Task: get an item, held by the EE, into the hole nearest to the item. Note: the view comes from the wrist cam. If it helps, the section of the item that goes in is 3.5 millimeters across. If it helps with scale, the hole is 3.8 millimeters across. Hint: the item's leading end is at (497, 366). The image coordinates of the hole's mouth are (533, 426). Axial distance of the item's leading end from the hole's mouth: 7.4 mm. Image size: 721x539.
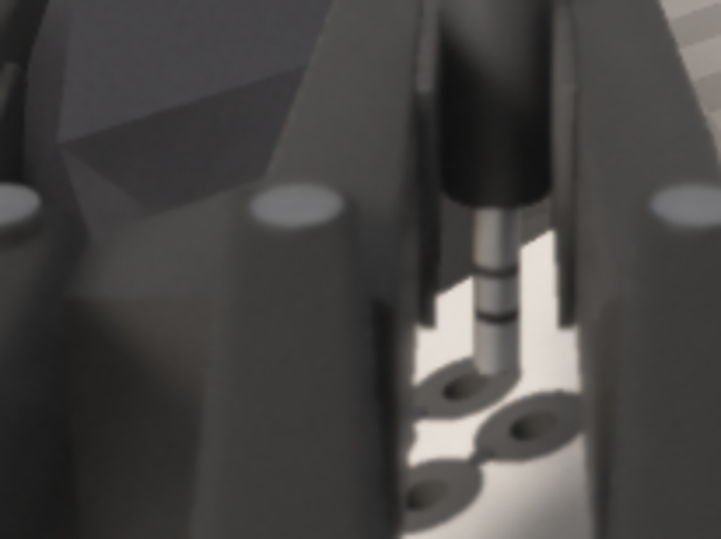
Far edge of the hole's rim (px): (528, 414)
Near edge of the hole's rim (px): (537, 438)
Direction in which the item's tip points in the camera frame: [0.00, 0.94, 0.34]
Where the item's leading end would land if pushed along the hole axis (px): (527, 452)
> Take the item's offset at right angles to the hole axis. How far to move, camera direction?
3.2 mm away from the camera.
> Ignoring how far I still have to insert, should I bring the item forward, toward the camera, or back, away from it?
I should bring it back.
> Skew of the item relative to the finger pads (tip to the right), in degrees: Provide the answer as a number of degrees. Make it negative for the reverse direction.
0
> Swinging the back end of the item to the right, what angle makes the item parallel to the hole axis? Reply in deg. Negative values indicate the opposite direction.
-17
